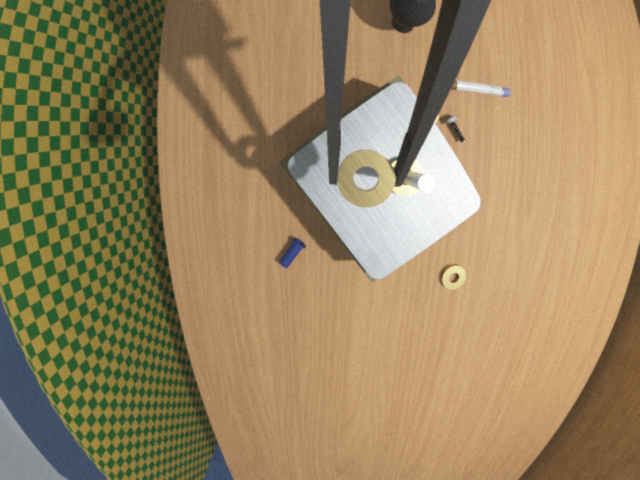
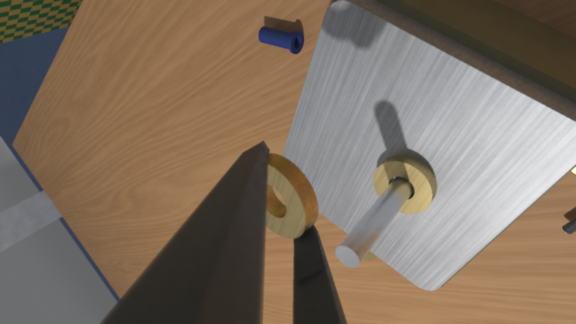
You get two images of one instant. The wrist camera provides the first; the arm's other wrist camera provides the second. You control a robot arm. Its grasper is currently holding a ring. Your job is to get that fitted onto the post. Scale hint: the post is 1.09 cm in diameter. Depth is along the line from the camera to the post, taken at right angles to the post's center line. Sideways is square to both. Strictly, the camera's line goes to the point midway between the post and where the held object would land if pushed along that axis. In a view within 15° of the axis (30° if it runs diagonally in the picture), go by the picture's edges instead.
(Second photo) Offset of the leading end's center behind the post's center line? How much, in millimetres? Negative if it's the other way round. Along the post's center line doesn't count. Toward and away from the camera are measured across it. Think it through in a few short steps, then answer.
The second photo: leading end at (285, 191), post at (347, 256)
The first photo: leading end at (365, 177), post at (427, 183)
Let g be the gap along the axis, d the offset away from the second photo's camera, and s the offset to the right in the second photo
s ≈ -32.8 mm
In the second photo it looks -3.8 mm out along the axis: 0.8 g + 0.59 d + 0.08 s = -3.8
In the first photo it looks 6.7 mm across the axis (down is positive): 0.75 d - 0.67 s = 6.7
Solving: g = 13.6 mm, d = -20.4 mm
Answer: -20.4

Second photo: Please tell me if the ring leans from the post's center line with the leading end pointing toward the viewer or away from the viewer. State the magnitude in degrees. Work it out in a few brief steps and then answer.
If it were straight, the ring would be seen about 53° from end-on
It's seen about 56° from end-on
Its rear end leans 56 - 53 = 3° away from the viewer, so its leading end points toward the viewer
Answer: 3 degrees toward

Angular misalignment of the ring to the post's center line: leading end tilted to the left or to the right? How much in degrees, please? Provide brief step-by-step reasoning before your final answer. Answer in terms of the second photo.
Leading end at (285, 191)
10 mm back along its center line: (265, 206)
If it were straight, that would be at (267, 207)
The difference has a component of 2.5 px to the left
At about 2.99 px/mm, that's 2.5 / 2.99 = 0.8 mm
Its rear end leans asin(0.8 / 10) = 5° that way, so its leading end points to the right
Answer: 5 degrees right

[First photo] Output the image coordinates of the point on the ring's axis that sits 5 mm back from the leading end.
(366, 178)

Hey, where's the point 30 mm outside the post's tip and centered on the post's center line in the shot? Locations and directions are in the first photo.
(444, 189)

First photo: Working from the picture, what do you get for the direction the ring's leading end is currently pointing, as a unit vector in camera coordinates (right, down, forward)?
[0.10, -0.36, 0.93]

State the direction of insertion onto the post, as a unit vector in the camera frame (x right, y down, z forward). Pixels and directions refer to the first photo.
[0.05, -0.28, 0.96]

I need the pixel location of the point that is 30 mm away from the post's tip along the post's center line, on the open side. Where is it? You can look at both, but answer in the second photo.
(303, 311)

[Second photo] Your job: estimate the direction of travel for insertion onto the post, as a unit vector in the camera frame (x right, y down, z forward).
[0.60, -0.47, 0.65]

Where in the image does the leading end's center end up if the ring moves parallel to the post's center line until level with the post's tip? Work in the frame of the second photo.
(307, 172)

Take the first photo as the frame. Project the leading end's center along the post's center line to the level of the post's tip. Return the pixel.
(363, 175)

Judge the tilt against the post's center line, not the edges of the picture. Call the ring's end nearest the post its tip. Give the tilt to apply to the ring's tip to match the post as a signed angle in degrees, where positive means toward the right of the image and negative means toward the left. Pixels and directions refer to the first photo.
-3°

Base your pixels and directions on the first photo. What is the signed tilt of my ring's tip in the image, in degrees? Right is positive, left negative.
3°

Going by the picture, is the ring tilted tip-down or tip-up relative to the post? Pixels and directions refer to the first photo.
tip-up
